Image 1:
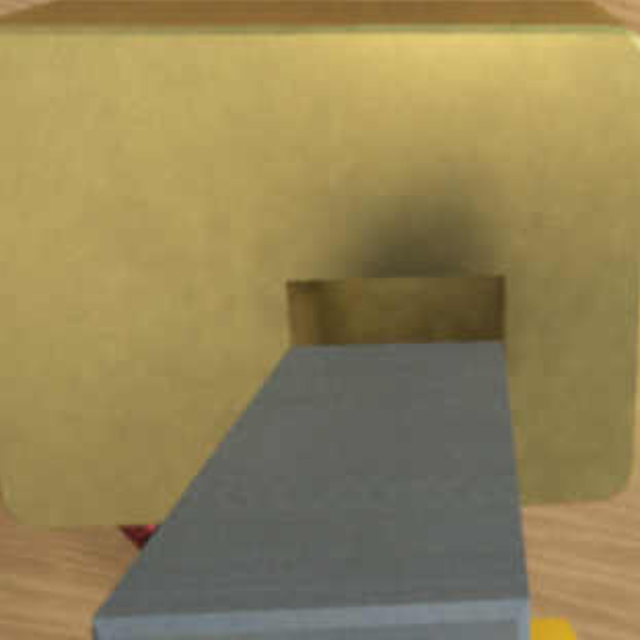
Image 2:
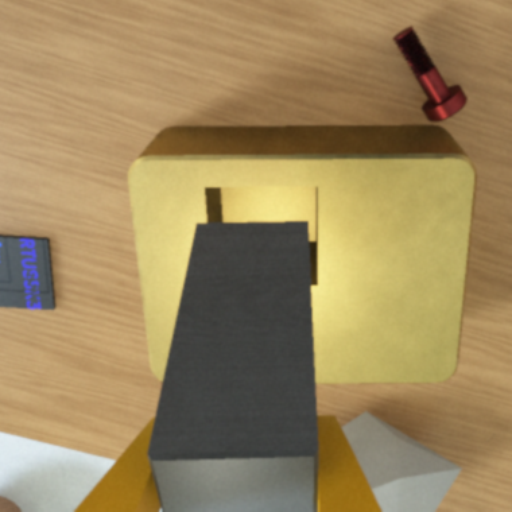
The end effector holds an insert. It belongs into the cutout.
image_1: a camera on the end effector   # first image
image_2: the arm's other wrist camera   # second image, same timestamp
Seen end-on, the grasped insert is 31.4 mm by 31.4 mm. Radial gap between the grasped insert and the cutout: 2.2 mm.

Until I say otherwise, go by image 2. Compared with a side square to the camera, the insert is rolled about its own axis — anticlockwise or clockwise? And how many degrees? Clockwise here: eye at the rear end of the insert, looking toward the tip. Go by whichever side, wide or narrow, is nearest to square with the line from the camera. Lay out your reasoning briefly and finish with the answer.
Across its tip, its midline runs from (205, 263) to (305, 261)
Square to the camera, that would run from (205, 259) to (304, 265)
So it's rolled about 6° anticlockwise
=> 6° anticlockwise
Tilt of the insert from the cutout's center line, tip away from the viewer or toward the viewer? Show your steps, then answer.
If it were straight, the insert would be seen about 28° from end-on
It's seen about 40° from end-on
Its rear end leans 40 - 28 = 12° away from the viewer, so its tip points toward the viewer
=> toward
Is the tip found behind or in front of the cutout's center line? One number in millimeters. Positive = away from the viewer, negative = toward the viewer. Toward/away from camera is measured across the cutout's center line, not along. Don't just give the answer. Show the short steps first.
Image 2: tip at (255, 262), cutout at (263, 237)
Image 1: tip at (399, 444), cutout at (400, 375)
Let g be the gap along the axis, d the offset away from image 2's camera, and s the offset to the right in image 2
s ≈ -1.1 mm
In image 2 it looks 7.5 mm out along the axis: 0.44 g + 0.9 d + 0.01 s = 7.5
In image 1 it looks 10.1 mm out along the axis: 0.49 g - 0.87 d - 0.04 s = 10.1
Solving: g = 18.9 mm, d = -0.9 mm
=> -0.9
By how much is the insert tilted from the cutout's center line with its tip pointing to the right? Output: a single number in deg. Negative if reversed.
-3
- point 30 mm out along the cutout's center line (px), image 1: (388, 484)
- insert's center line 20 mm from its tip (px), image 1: (386, 503)
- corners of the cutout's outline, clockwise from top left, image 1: (285, 280), (505, 275), (505, 461), (299, 471)
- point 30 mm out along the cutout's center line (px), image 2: (255, 284)
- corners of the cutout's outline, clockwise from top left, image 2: (204, 187), (317, 186), (317, 285), (211, 286)
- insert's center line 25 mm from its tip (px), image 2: (251, 324)
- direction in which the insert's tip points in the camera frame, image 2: [-0.03, -0.55, 0.83]
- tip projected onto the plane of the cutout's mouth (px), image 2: (260, 235)
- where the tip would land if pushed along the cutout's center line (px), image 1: (405, 380)
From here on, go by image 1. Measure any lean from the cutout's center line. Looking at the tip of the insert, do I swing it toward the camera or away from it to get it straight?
Toward
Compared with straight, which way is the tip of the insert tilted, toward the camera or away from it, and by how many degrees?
Away from the camera, 12°
